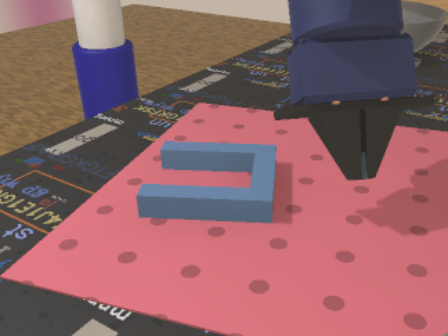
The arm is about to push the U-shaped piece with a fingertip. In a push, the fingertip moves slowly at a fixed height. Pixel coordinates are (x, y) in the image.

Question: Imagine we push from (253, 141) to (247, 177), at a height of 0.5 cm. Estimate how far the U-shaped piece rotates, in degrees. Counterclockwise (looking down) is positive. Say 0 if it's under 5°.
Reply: -10
